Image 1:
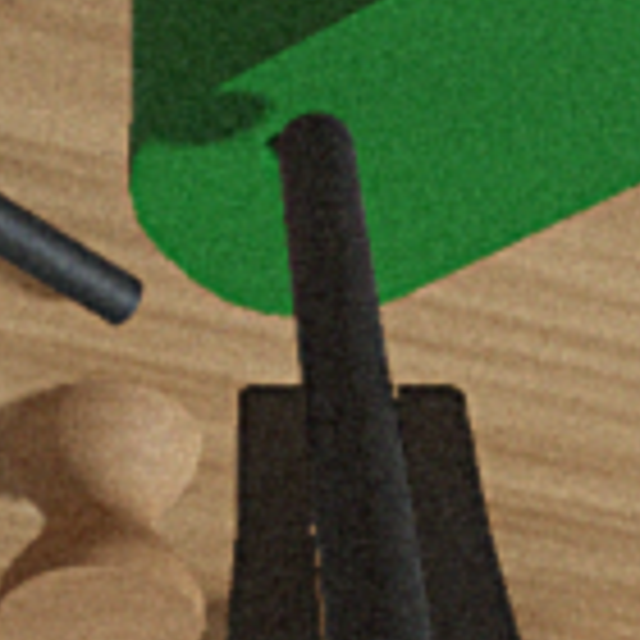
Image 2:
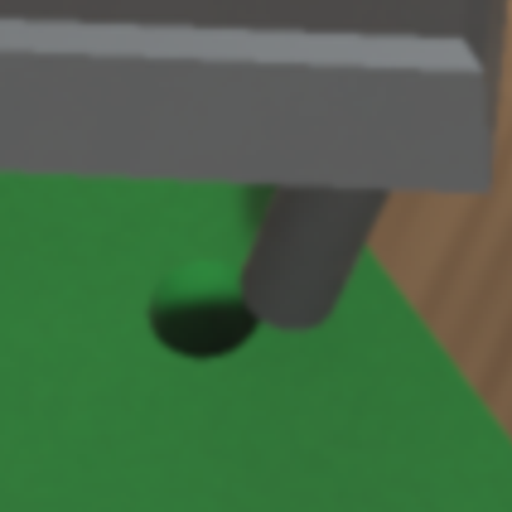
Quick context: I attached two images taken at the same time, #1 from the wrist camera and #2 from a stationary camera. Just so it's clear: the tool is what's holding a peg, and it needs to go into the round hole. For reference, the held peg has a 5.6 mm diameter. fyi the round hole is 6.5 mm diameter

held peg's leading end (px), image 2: [289, 286]
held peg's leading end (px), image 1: [315, 145]
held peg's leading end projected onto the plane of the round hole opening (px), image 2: [294, 322]
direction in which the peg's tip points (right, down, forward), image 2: [-0.24, 0.46, 0.86]
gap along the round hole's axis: 4 mm
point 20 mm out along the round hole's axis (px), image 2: [168, 106]
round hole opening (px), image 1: [302, 157]
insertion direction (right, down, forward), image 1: [0.00, -0.65, 0.76]
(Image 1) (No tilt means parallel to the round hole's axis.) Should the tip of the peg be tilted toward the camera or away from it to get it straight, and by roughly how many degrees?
Toward the camera, 17°
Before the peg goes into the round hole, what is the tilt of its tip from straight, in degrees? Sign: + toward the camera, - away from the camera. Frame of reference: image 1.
-17°
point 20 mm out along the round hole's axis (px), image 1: [315, 366]
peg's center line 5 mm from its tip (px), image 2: [309, 241]
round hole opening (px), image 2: [205, 309]
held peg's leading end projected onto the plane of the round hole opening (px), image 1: [313, 109]
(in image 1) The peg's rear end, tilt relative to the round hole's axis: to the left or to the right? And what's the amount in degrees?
2° right
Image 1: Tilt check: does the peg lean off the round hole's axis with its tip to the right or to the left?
left
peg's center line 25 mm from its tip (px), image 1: [339, 333]
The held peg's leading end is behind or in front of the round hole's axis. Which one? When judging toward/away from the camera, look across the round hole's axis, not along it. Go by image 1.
in front
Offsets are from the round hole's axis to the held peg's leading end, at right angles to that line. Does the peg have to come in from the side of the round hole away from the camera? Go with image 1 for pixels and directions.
No
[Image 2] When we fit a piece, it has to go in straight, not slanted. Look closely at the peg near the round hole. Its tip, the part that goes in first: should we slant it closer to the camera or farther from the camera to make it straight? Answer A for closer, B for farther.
A
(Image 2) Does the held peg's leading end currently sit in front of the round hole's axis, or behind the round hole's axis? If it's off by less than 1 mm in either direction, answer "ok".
in front
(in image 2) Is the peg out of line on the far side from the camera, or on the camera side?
On the camera side, 2 mm.
